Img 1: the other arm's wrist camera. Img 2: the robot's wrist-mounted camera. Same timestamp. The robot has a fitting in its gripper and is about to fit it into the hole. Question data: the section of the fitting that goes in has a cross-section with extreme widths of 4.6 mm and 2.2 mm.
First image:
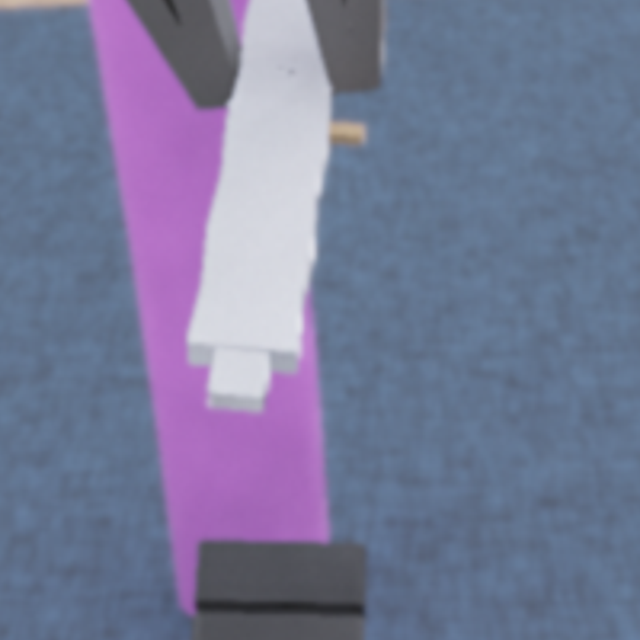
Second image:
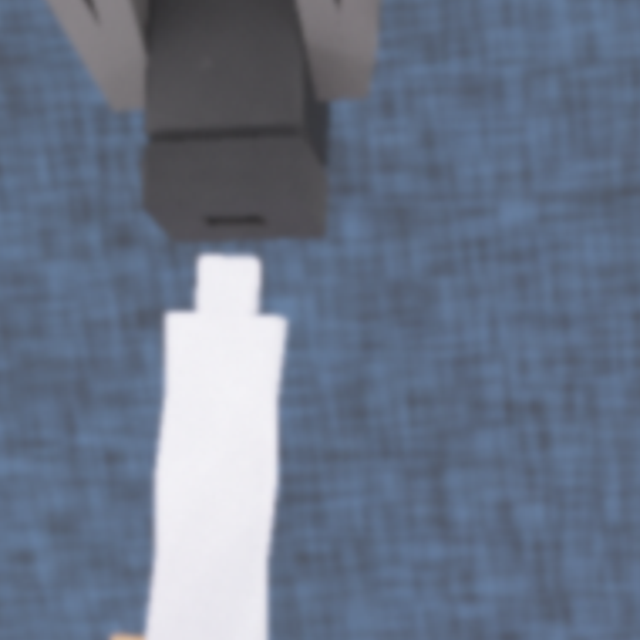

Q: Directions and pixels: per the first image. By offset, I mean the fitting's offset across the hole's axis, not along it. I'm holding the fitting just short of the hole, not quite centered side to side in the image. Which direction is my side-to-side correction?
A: Rightward.
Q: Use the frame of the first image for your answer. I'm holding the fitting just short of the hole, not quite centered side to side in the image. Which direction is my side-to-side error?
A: Leftward.
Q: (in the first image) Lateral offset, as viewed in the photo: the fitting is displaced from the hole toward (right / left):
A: Left
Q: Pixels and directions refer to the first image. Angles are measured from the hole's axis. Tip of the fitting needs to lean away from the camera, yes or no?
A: Yes
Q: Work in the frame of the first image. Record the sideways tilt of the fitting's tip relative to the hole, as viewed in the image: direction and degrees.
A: Left, 4°
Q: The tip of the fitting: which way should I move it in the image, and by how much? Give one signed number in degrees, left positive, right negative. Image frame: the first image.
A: -4°
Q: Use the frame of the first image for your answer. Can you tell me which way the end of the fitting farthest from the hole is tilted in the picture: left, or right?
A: Right
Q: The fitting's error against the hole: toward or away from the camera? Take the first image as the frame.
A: Toward
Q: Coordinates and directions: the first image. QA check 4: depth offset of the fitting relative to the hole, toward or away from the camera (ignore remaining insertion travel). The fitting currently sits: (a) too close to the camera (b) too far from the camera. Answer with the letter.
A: a
